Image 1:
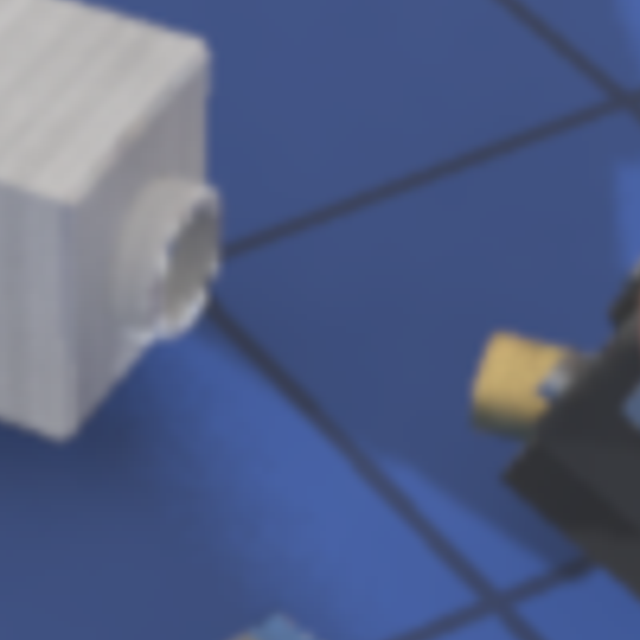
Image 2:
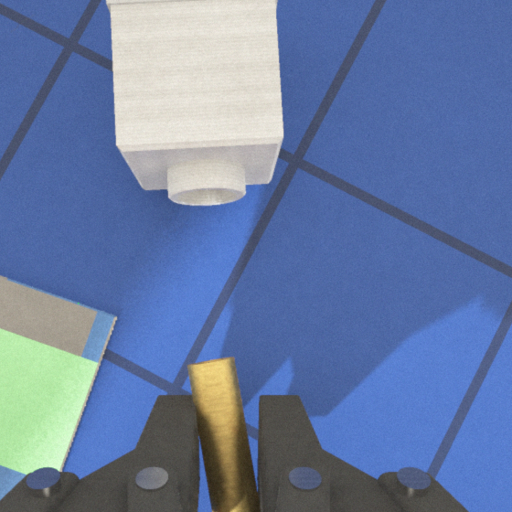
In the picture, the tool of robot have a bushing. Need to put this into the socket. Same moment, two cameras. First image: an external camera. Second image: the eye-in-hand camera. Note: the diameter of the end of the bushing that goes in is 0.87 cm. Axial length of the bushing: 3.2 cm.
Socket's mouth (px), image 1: (190,266)
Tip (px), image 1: (486,381)
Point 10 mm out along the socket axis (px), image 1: (288,299)
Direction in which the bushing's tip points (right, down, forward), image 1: [-0.92, -0.29, 0.27]
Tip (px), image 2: (210,361)
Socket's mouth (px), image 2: (207,197)
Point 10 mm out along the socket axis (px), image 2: (210,251)
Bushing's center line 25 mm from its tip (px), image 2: (234,499)
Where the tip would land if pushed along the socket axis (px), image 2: (202,198)
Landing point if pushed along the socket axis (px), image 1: (185,280)
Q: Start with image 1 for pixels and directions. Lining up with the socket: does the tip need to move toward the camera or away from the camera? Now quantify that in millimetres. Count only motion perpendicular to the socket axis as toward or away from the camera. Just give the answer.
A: Away, 0.1 mm
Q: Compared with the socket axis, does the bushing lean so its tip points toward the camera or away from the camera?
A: Toward
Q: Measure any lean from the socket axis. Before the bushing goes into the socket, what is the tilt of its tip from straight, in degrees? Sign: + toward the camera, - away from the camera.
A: +5.2°
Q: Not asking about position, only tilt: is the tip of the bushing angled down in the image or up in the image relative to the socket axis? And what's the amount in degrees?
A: Down, 4.3°
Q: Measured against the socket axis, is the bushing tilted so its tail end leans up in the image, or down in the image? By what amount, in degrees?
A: Up, 4.3°
